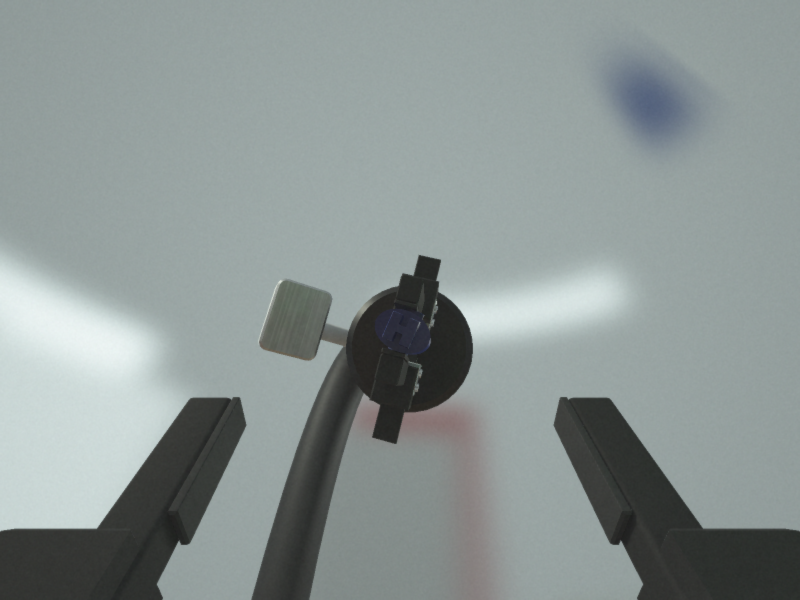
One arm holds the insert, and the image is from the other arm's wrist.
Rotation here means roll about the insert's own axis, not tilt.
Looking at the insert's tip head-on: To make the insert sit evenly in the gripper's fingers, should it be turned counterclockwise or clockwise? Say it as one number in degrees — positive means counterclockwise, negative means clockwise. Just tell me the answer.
+10
